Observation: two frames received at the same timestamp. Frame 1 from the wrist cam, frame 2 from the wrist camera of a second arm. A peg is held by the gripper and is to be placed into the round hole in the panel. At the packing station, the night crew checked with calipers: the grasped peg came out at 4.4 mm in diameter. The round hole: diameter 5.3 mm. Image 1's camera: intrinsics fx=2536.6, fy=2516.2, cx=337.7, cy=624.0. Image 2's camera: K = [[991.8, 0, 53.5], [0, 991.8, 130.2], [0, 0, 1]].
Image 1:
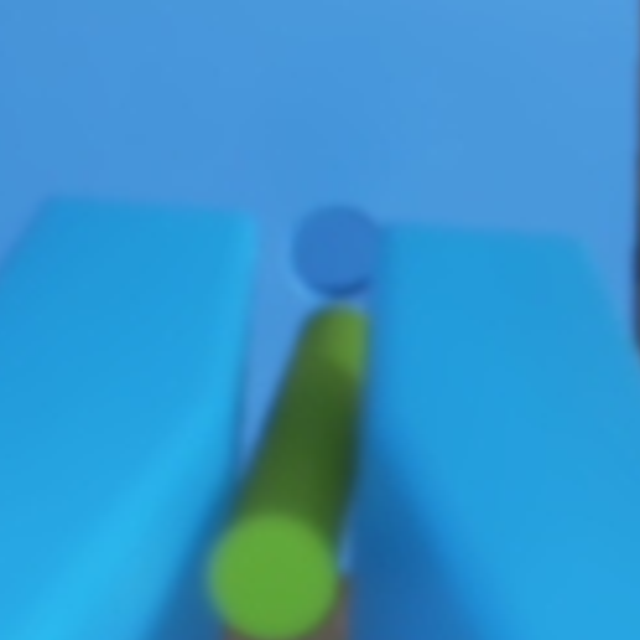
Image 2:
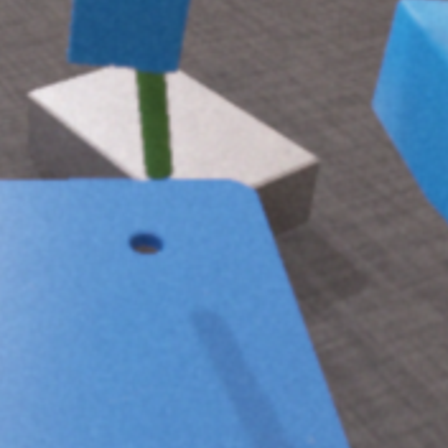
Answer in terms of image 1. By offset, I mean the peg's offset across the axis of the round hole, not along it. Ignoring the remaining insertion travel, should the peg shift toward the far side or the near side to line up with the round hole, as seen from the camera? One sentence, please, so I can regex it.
It should shift toward the near side.
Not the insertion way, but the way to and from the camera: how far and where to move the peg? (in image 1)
1.1 mm closer to the camera
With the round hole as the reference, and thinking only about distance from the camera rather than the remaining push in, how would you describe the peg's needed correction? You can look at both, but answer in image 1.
Closer to the camera
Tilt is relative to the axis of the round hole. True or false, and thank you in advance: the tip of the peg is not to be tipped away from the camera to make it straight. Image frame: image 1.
True
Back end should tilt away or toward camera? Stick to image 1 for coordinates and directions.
away
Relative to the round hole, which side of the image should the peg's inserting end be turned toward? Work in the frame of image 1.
Left
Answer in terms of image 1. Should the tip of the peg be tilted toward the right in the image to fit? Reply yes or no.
no
